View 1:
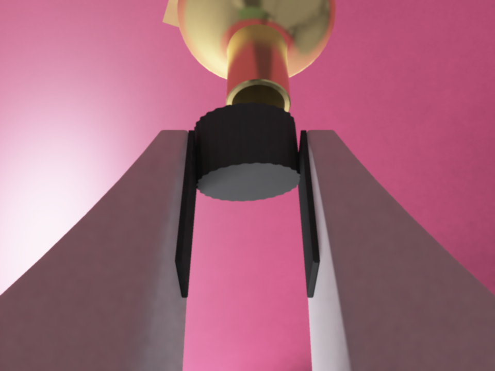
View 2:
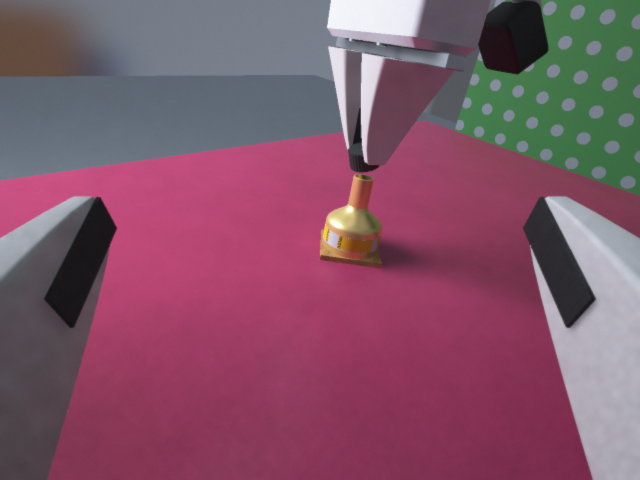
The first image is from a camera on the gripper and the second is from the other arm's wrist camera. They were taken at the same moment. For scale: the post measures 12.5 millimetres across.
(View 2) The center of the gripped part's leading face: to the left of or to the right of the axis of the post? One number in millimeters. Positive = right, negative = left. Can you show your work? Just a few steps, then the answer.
Leading end at (365, 165), post at (363, 177)
Gap along the axis ≈ 6.7 mm
Pushed straight on, it lands at (362, 175)
Its miss has a component of 1.3 px left
Scale that way ≈ 1.65 px/mm
Offset = 1.3 / 1.65 = 0.8 mm
So: -0.8
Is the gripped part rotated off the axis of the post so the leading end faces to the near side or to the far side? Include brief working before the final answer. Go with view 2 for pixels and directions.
If it were straight, the gripped part would be seen about 76° from end-on
It's seen about 63° from end-on
Its tail end leans 76 - 63 = 13° to the near side, so its leading end points to the far side
So: far side
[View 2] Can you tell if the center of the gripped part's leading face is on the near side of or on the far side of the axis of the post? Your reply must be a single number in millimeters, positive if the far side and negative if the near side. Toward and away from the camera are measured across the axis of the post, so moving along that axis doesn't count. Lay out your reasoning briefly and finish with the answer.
View 2: leading end at (365, 165), post at (363, 177)
View 1: leading end at (244, 127), post at (258, 105)
Let g be the gap along the axis, d the offset away from view 2's camera, and s the offset to the right in view 2
s ≈ -0.8 mm
In view 2 it looks 7.1 mm out along the axis: 0.96 g + 0.27 d = 7.1
In view 1 it looks -2.6 mm across the axis (right is positive): -0.86 d + 0.51 s = -2.6
Solving: g = 6.7 mm, d = 2.5 mm
So: 2.5
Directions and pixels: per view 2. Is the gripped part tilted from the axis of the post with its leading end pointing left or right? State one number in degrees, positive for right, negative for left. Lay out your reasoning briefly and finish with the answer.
Leading end at (365, 165)
10 mm back along its center line: (363, 149)
If it were straight, that would be at (368, 148)
The difference has a component of 4.5 px left
At about 1.69 px/mm, that's 4.5 / 1.69 = 2.7 mm
Its tail end leans asin(2.7 / 10) = 16° that way, so its leading end points right
So: 16
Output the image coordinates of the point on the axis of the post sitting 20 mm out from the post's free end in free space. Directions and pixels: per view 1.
(259, 184)
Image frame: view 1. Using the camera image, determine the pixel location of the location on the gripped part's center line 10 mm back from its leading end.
(248, 178)
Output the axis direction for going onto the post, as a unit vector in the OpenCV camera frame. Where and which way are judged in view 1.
[0.00, -0.75, 0.66]
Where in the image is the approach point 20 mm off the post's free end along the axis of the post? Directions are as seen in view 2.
(370, 144)
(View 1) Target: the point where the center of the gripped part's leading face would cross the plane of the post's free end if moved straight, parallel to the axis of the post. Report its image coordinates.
(244, 103)
